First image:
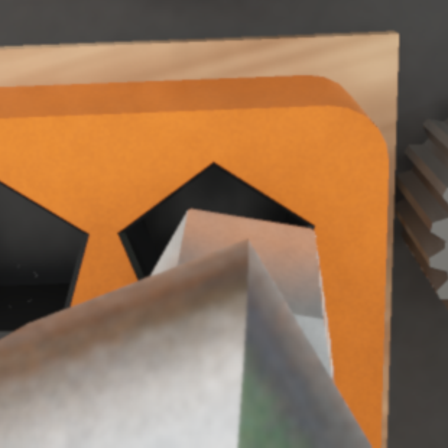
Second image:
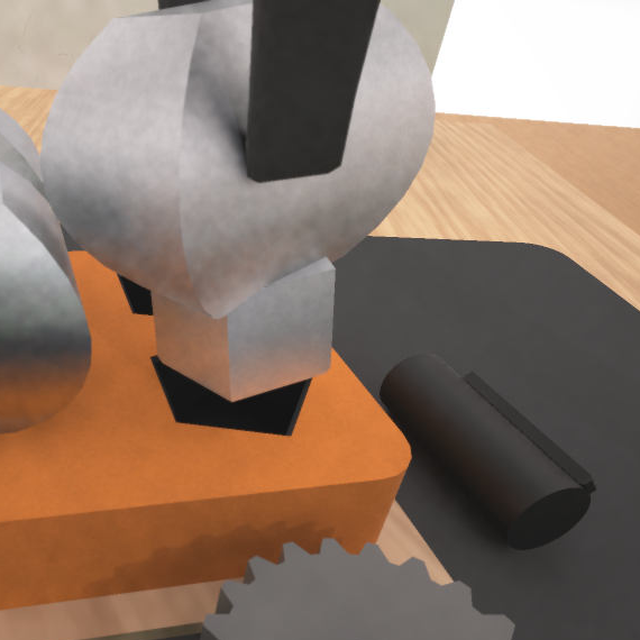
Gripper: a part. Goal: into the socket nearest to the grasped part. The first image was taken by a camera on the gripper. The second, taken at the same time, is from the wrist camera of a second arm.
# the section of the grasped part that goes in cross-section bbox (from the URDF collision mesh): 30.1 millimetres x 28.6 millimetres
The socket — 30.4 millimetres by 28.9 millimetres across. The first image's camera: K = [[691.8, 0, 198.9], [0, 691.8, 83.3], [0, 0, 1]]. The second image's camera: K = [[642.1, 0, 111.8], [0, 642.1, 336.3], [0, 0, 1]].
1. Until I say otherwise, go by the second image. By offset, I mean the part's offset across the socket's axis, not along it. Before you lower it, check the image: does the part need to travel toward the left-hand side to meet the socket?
Yes

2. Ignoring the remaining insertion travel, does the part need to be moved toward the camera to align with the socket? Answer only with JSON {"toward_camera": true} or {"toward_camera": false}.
{"toward_camera": false}

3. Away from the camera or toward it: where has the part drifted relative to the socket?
Toward it

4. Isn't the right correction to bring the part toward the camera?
No

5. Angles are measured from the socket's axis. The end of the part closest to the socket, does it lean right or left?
It leans right.

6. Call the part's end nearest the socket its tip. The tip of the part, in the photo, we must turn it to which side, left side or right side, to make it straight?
left

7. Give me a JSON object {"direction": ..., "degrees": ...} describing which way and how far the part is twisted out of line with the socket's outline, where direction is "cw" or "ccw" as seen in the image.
{"direction": "ccw", "degrees": 26}
